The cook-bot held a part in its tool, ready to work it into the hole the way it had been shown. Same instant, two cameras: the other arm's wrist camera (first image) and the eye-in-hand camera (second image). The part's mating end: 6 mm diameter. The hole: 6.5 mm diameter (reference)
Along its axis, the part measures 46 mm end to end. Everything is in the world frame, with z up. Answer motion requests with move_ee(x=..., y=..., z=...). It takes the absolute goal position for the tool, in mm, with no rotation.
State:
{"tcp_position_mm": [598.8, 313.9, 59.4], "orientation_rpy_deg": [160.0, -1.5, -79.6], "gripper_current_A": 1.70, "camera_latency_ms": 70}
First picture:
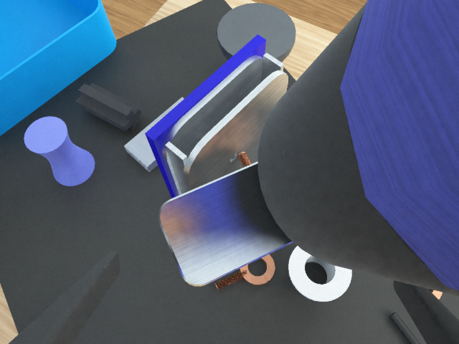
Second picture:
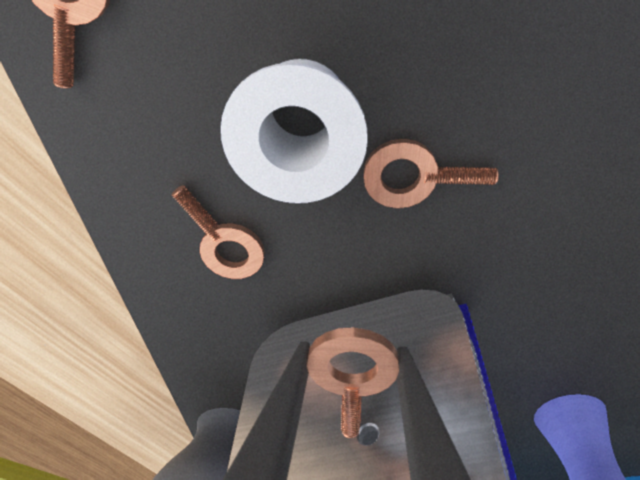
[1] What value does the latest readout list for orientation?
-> [160.0, -1.5, -79.6]
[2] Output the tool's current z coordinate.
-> 59.4 mm
